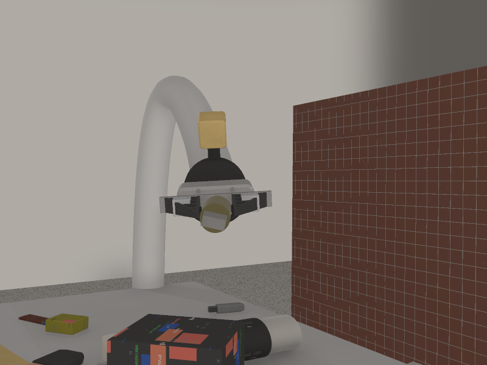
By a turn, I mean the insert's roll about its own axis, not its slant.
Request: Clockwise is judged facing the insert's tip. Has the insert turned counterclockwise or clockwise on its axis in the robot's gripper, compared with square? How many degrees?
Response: clockwise, 15 degrees
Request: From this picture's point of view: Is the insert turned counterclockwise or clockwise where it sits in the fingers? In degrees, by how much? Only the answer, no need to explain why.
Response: clockwise, 15 degrees
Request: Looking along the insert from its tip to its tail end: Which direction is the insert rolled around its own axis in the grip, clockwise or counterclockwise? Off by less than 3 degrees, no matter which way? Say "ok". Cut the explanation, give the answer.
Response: clockwise
